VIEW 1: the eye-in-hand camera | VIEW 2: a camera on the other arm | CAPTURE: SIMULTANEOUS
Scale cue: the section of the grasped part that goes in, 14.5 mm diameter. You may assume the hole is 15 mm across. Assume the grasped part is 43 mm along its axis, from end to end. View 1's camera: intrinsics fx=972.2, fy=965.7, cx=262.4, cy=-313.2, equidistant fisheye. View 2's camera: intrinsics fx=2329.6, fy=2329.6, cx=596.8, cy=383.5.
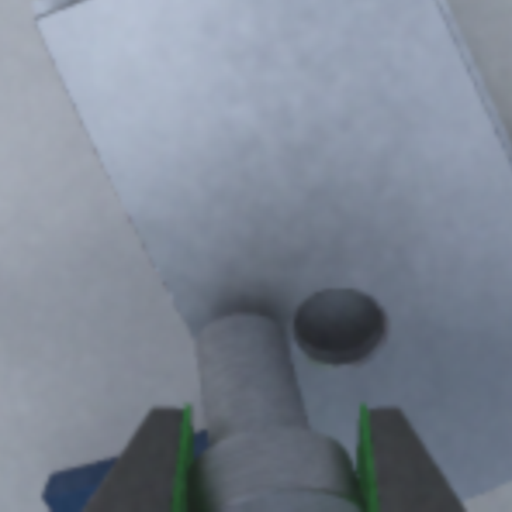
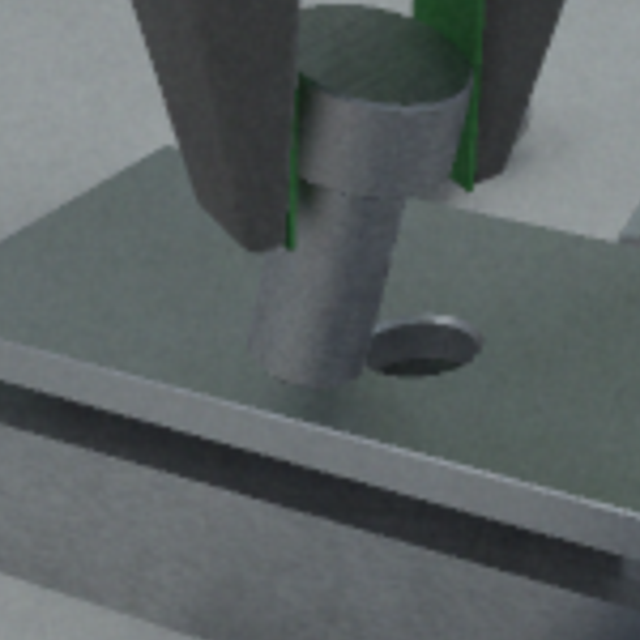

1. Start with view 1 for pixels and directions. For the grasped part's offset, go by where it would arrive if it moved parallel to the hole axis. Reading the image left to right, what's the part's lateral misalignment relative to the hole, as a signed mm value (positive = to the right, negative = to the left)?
-16 mm
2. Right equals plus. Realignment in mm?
16 mm
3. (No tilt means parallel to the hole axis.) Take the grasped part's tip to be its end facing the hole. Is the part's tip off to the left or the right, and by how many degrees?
The left, 9°
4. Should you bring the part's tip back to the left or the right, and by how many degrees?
The right, 9°
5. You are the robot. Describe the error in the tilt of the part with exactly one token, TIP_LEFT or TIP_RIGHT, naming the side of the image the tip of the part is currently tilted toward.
TIP_LEFT
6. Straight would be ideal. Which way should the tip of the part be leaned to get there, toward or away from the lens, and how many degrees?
Away from the lens, 15°
